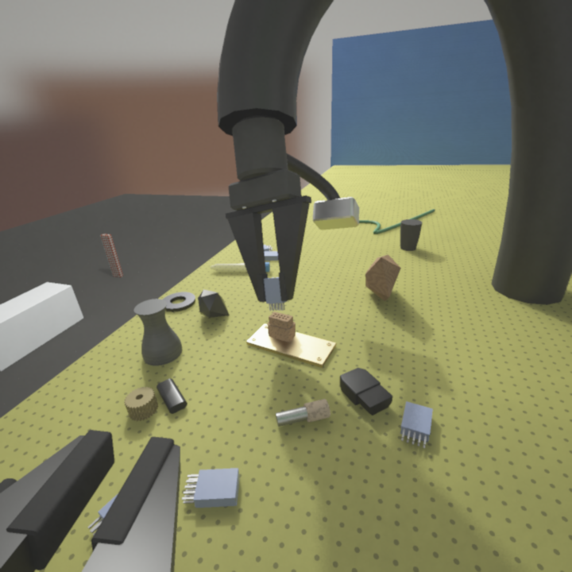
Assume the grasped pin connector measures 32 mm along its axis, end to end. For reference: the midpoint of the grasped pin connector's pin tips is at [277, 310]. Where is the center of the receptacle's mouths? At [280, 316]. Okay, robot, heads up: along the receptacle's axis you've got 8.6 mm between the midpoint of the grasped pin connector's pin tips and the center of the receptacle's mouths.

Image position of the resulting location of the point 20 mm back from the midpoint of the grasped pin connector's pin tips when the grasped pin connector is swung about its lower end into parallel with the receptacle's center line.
[276, 292]
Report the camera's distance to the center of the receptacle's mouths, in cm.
33.4 cm
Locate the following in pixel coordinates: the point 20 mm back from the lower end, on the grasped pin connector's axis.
[275, 290]
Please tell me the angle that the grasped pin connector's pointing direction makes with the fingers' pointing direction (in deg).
0
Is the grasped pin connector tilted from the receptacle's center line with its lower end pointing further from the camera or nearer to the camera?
nearer
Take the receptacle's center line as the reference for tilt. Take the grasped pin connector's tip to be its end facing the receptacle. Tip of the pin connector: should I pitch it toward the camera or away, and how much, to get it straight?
Away, 24°
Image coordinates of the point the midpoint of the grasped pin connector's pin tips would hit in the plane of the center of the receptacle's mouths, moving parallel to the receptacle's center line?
[277, 317]
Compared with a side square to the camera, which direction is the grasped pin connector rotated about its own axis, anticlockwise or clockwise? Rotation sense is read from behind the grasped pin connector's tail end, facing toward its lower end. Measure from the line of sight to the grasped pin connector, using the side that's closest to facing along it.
clockwise
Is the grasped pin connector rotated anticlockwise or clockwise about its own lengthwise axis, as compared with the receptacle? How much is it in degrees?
Hard to tell from this view: probably between 17 deg clockwise and 12 deg anticlockwise. A closer look or another angle would help.
